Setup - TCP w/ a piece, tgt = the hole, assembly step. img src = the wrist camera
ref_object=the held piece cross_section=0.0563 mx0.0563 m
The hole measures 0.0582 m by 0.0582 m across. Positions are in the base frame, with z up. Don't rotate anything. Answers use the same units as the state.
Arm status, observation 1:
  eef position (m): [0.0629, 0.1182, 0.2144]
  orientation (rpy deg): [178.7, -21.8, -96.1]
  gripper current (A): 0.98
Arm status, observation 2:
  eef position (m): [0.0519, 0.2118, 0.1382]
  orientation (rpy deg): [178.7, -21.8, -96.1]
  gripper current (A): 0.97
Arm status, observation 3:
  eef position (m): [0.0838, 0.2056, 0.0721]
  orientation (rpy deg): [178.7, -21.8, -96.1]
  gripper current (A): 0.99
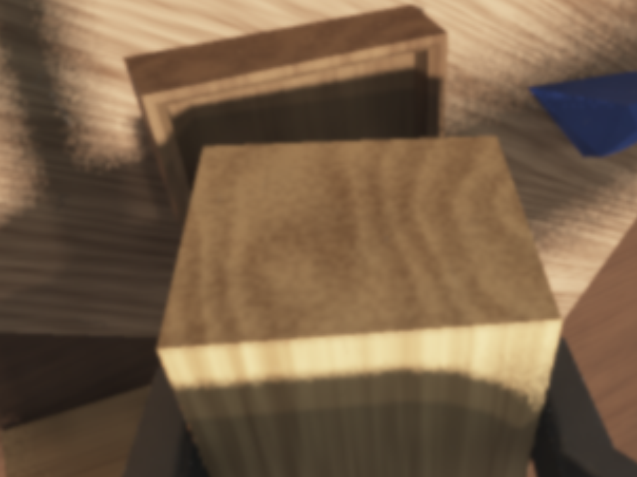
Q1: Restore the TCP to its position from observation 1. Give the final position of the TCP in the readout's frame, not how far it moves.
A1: [0.0629, 0.1182, 0.2144]

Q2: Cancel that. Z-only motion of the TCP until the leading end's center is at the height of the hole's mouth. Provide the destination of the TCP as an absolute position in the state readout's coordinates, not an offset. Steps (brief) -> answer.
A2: Now at [0.0838, 0.2056, 0.0721]
Move by [0.0000, 0.0000, -0.0215]
x: 0.0838 + 0.0000 = 0.0838
y: 0.2056 + 0.0000 = 0.2056
z: 0.0721 - 0.0215 = 0.0506
Answer: [0.0838, 0.2056, 0.0506]

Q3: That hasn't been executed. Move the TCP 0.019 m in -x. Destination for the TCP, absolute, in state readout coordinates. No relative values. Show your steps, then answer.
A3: Now at [0.0838, 0.2056, 0.0721]
Move by [-0.0190, 0.0000, 0.0000]
x: 0.0838 - 0.0190 = 0.0648
y: 0.2056 + 0.0000 = 0.2056
z: 0.0721 + 0.0000 = 0.0721
Answer: [0.0648, 0.2056, 0.0721]

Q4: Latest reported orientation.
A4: [178.7, -21.8, -96.1]
